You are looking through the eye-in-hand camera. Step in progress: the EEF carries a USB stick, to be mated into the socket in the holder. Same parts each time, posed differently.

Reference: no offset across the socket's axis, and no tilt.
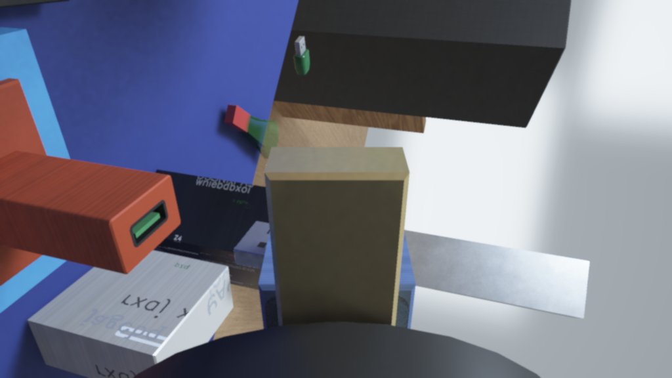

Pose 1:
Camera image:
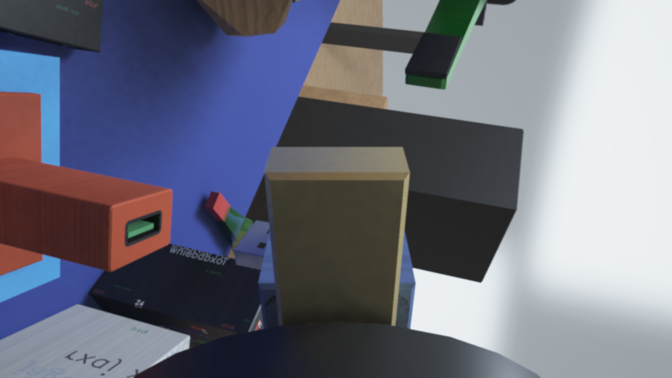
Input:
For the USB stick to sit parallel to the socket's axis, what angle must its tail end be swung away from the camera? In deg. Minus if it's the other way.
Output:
+2.3
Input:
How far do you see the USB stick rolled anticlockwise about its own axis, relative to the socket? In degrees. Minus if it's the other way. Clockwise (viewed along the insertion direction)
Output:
+22.5
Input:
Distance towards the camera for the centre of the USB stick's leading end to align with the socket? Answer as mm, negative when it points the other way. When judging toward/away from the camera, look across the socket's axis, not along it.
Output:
+1
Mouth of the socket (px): [144, 227]

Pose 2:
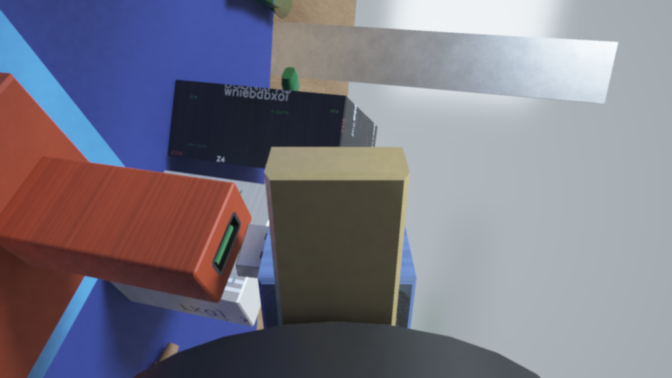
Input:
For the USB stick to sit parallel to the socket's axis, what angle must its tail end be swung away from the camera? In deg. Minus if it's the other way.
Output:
-10.1
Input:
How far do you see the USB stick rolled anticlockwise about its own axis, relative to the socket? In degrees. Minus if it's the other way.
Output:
-11.7
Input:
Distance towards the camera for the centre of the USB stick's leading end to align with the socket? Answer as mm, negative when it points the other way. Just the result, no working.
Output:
+2
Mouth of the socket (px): [227, 243]
